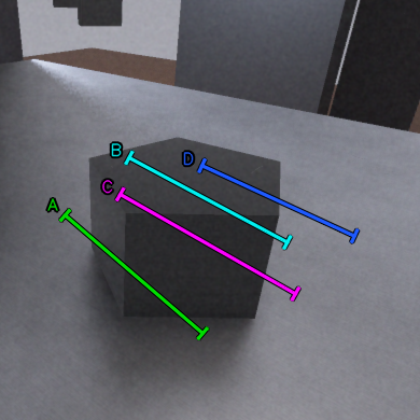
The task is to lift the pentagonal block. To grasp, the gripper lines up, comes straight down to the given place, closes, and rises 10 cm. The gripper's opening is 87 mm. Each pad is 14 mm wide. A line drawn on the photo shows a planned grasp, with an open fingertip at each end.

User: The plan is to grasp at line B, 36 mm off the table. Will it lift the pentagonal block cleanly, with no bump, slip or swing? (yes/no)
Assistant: yes
